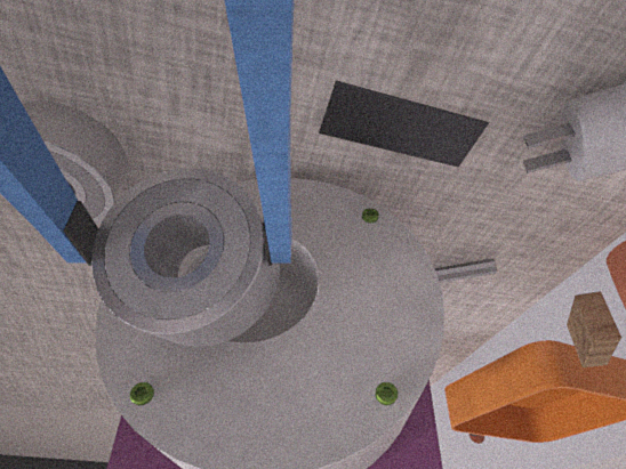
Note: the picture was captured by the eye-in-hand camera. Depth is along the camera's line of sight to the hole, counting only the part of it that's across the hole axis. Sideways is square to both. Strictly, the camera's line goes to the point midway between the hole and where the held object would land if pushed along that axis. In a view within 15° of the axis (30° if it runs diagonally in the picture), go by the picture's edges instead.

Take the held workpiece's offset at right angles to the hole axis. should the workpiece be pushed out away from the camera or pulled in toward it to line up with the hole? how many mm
pushed out away from the camera, 4 mm
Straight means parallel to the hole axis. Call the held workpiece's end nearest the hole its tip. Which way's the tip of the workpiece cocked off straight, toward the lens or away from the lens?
Away
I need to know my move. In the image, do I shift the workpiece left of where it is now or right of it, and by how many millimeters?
Right of it, 13 mm
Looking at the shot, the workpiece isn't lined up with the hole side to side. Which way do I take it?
Right
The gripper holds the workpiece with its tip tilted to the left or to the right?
The tip is tilted to the right.
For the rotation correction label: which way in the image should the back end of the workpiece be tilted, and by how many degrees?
Right, 11°
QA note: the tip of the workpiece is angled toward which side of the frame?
Right
